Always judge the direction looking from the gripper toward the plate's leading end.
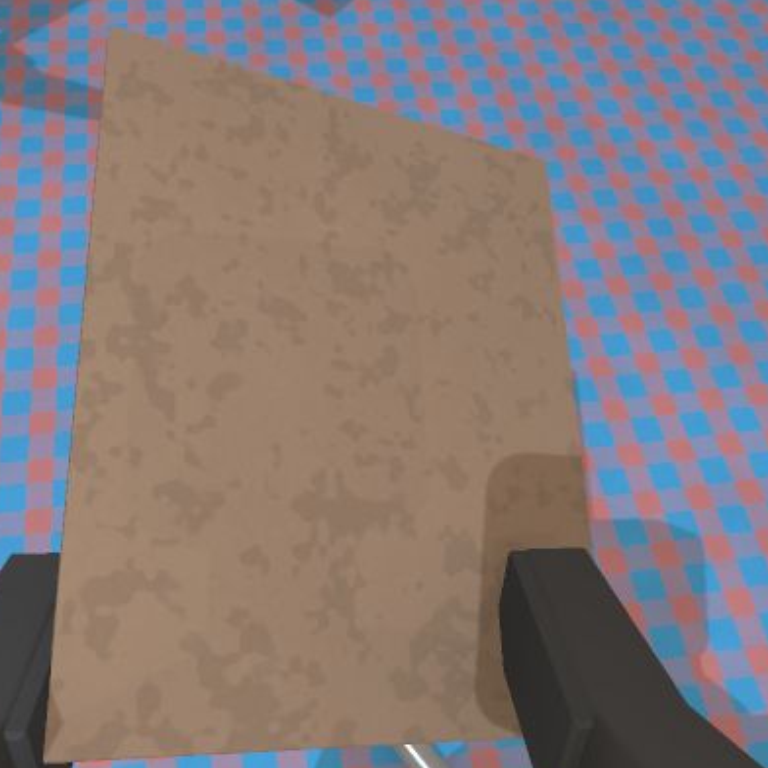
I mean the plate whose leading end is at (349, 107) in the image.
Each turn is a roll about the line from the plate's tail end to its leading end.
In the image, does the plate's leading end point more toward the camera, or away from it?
Away

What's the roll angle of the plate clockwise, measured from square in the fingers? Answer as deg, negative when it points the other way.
21
